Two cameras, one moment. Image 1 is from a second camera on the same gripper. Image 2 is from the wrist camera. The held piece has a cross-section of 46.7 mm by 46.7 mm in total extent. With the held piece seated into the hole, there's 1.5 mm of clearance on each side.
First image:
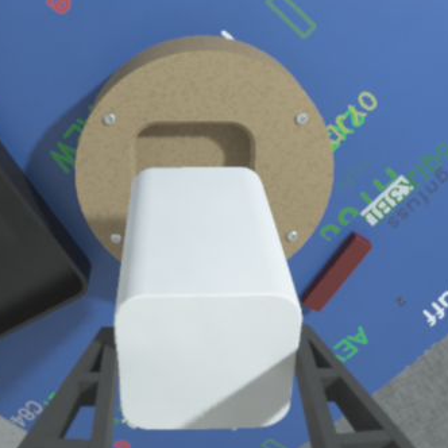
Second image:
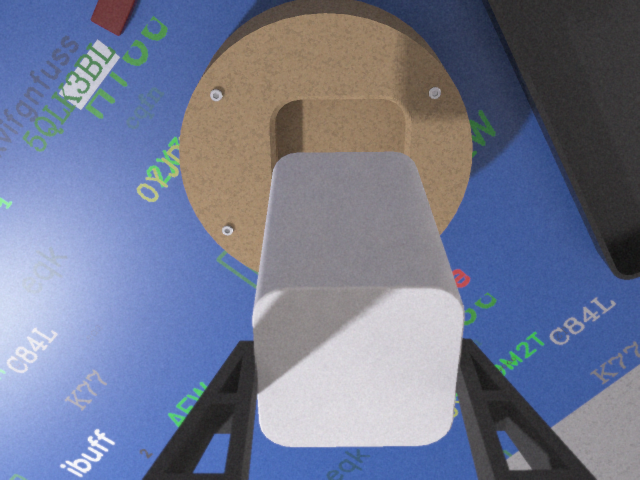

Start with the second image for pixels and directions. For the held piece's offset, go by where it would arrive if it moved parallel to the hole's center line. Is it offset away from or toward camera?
Away
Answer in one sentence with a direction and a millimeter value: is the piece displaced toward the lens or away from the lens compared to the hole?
It is displaced 1.2 mm away from the lens.
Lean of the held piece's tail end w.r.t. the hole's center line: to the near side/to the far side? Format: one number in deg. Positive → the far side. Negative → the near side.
0
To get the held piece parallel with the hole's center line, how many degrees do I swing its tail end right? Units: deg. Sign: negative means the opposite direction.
0
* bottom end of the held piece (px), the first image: (196, 225)
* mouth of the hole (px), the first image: (192, 180)
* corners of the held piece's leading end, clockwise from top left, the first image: (130, 167), (262, 166), (255, 278), (135, 279)
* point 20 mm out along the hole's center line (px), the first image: (194, 200)
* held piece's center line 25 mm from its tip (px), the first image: (199, 261)
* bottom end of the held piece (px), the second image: (344, 217)
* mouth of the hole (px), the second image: (340, 163)
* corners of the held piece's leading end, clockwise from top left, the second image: (271, 152), (419, 150), (411, 277), (276, 278)
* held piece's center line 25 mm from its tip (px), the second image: (347, 255)
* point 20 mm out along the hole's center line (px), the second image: (341, 184)
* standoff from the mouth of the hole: 44.4 mm
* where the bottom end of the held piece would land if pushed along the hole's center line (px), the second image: (340, 166)
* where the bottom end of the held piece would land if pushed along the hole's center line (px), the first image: (192, 177)
